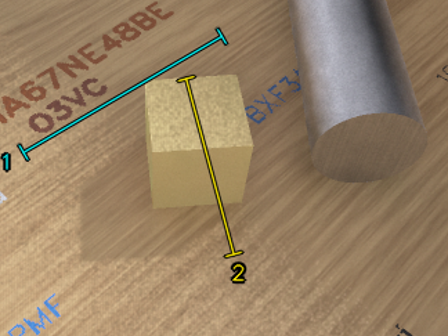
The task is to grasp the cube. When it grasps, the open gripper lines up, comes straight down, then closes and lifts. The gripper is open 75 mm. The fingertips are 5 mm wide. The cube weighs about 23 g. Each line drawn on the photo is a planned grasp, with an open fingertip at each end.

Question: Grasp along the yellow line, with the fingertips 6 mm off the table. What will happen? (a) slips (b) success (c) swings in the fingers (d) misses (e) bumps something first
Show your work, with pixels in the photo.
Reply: Open fingertips: (186, 78) and (233, 254)
Way in: clear.
The fingers overlap it by 23 mm from their tips.
Width at the pads: 29 mm
Once gripped, the pads press on it head-on.
Weight: about 23 g
Center of mass: (194, 142), 5 mm horizontally from the middle of where it's gripped
The pads can hold that.
Answer: b
